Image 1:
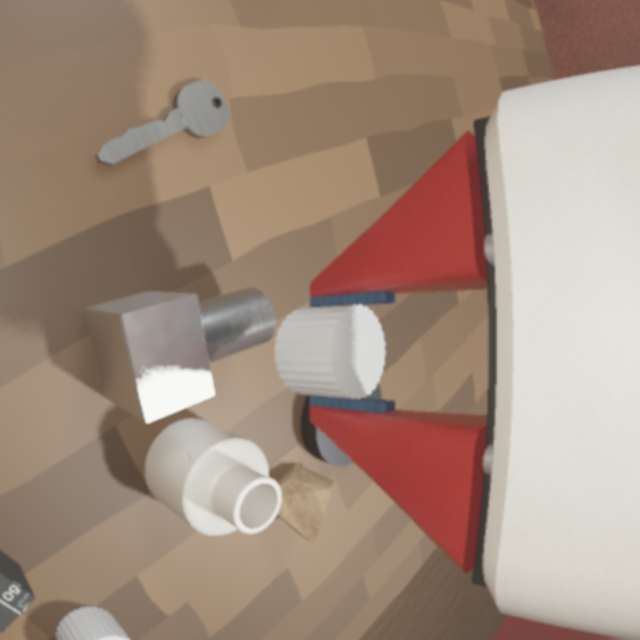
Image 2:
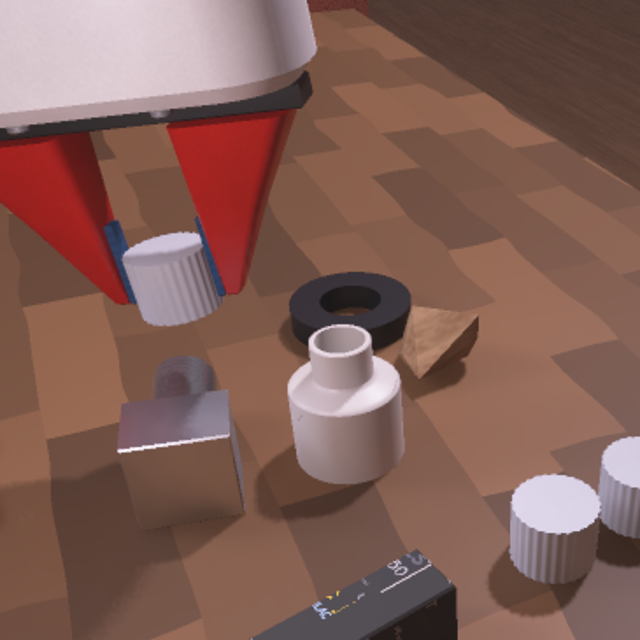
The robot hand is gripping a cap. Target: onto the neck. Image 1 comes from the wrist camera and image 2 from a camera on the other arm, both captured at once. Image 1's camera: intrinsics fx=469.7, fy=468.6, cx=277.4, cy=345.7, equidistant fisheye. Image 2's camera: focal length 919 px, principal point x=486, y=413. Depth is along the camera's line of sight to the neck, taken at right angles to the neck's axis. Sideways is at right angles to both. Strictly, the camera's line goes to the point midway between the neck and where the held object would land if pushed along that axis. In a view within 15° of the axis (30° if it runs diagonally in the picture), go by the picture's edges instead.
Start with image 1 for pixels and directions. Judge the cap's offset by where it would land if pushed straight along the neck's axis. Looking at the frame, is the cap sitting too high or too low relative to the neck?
Too high
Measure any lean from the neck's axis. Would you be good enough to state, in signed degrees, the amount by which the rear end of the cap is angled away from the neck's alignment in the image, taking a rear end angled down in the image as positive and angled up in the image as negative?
-8°
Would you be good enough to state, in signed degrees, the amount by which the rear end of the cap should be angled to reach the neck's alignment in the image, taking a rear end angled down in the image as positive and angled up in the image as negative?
+8°
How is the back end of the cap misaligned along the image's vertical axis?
Tilted up
